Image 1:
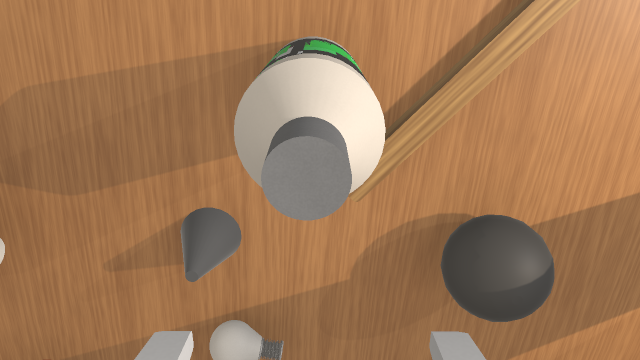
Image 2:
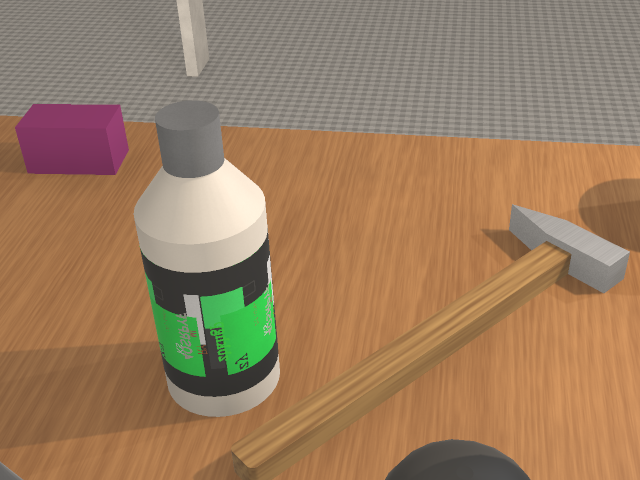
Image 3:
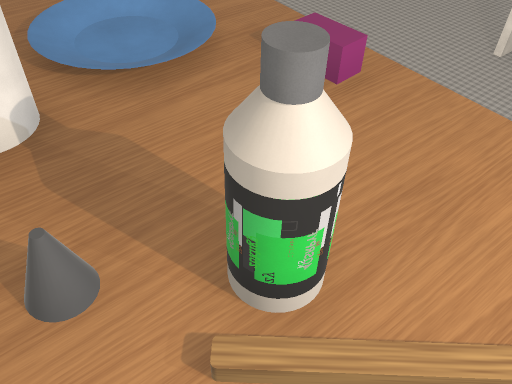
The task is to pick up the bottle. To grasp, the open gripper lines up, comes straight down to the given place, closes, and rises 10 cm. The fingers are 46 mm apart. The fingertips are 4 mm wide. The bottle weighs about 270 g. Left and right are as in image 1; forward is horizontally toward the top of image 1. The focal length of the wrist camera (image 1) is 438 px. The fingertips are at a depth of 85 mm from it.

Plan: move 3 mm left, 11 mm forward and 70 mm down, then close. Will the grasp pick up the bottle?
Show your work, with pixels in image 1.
Open fingertips: (234, 162) and (373, 163)
Their height above the table: 147 mm
Way in: clear.
The fingers overlap it by 12 mm from their tips.
Width at the pads: 27 mm
Once gripped, the pads press on it head-on.
Weight: about 270 g
Center of mass: (311, 110), 2 mm horizontally from the middle of where it's gripped
The pads can hold that.
Answer: Yes.
